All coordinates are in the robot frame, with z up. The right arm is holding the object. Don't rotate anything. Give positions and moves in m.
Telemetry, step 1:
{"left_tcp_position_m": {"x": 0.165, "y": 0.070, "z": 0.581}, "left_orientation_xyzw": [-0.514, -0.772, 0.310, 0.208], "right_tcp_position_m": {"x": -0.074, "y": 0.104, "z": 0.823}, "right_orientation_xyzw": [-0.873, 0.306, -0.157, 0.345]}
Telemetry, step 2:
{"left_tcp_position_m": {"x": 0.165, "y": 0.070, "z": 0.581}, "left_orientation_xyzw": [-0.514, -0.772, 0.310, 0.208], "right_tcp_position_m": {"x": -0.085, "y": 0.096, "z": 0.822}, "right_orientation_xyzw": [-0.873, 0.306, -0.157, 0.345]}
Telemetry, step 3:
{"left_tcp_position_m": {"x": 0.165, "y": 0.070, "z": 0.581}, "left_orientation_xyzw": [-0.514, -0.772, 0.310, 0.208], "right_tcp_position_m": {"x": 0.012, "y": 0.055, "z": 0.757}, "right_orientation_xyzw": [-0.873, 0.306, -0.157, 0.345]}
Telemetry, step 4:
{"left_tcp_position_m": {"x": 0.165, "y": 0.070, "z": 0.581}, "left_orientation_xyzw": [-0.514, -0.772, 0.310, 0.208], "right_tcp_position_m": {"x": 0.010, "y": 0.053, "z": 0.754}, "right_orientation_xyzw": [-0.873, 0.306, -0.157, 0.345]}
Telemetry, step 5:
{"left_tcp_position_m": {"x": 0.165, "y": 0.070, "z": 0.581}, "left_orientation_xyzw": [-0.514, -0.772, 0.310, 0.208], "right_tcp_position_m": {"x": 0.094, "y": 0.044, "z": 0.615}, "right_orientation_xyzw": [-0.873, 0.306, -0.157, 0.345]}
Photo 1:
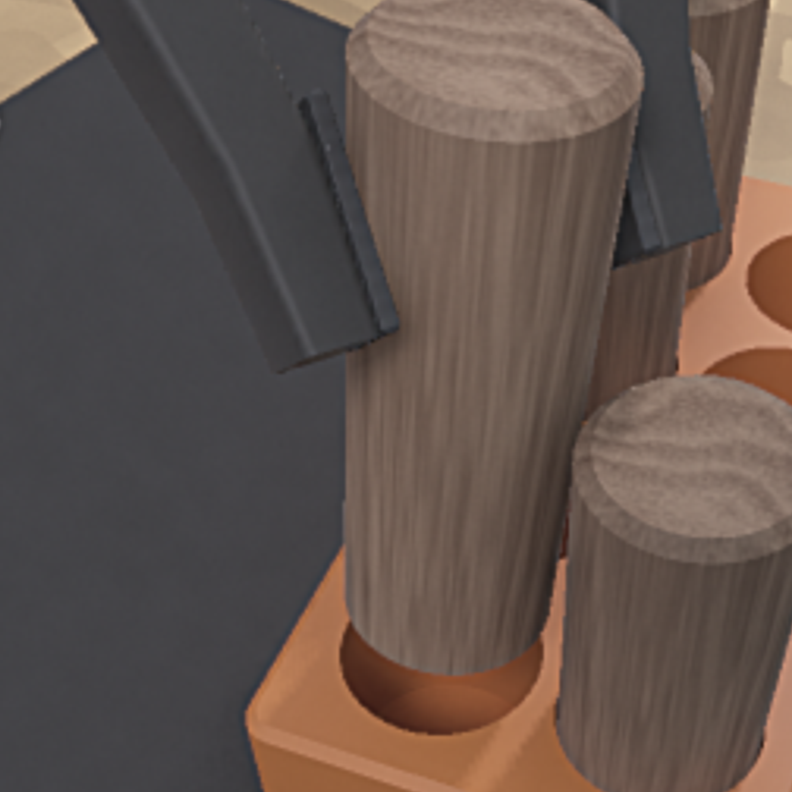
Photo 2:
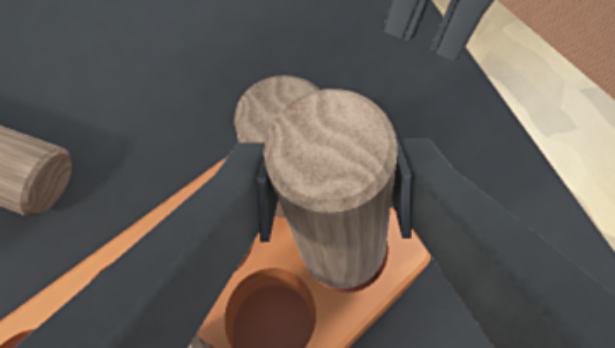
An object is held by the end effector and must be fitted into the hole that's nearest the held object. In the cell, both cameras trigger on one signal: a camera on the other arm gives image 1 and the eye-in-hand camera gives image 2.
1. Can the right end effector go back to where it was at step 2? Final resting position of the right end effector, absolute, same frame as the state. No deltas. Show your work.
Now at {"x": 0.094, "y": 0.044, "z": 0.615}
Move by {"x": -0.179, "y": 0.052, "z": 0.207}
x: 0.094 - 0.179 = -0.085
y: 0.044 + 0.052 = 0.096
z: 0.615 + 0.207 = 0.822
So: {"x": -0.085, "y": 0.096, "z": 0.822}
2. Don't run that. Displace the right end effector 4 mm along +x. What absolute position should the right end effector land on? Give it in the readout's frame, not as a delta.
{"x": 0.098, "y": 0.044, "z": 0.615}
